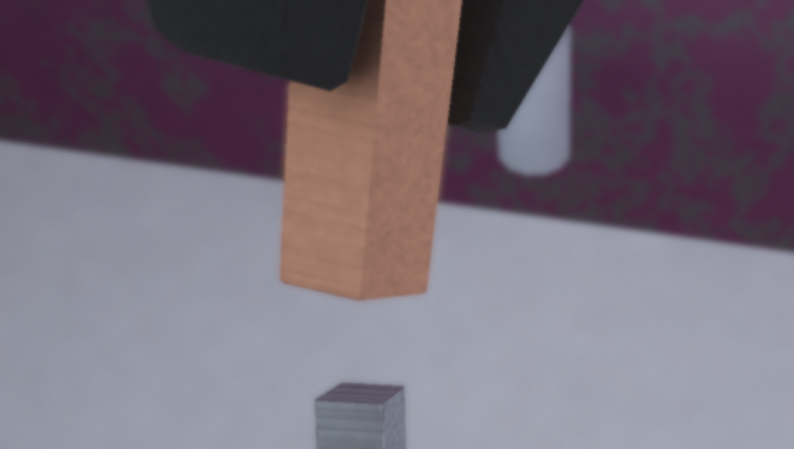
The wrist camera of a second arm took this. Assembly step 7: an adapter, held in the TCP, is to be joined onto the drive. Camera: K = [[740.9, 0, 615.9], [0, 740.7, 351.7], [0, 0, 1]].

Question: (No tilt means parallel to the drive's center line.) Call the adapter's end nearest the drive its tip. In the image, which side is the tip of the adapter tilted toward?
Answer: Left
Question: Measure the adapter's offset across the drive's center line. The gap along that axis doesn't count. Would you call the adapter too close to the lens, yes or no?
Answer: Yes
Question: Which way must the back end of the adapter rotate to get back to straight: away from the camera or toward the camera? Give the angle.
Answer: Away from the camera, 9°
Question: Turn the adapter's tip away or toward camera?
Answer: toward
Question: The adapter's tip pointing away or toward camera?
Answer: away
